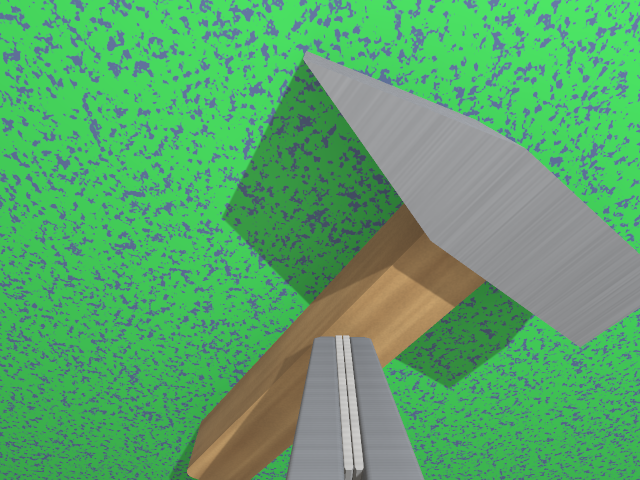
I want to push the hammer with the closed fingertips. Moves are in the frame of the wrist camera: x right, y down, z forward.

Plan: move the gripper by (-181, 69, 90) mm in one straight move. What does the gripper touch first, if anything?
The hammer
